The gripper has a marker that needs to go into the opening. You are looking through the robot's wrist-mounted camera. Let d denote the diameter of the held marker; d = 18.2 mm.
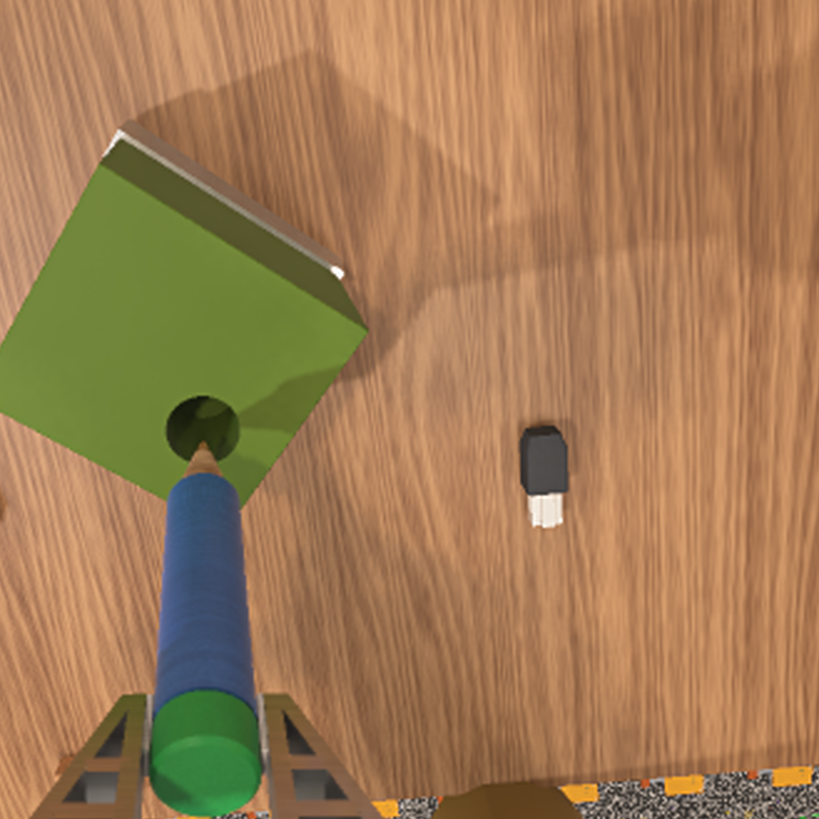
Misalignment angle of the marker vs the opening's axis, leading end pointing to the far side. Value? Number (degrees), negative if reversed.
-2
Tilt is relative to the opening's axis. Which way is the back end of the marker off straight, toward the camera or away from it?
Away from the camera, by 2°.
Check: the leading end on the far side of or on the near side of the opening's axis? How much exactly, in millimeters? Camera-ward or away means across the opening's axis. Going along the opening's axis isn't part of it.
0.2 mm to the near side
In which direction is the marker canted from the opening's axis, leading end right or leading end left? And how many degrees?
0 degrees
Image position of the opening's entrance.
(203, 430)
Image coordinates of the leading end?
(203, 444)
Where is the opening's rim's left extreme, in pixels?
(165, 431)
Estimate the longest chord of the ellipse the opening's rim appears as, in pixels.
75
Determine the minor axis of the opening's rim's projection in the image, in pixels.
68
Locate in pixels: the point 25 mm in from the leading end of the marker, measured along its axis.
(203, 488)
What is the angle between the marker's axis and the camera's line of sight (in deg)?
26
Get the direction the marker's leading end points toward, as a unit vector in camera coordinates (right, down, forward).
[-0.01, -0.45, 0.89]
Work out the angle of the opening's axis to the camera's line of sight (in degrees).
23
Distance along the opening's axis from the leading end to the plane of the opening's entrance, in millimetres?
10.4 mm
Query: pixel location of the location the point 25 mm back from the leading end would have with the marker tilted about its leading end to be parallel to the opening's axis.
(203, 484)
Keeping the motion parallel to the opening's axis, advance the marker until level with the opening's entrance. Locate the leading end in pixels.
(203, 430)
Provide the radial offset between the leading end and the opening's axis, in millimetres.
0.2
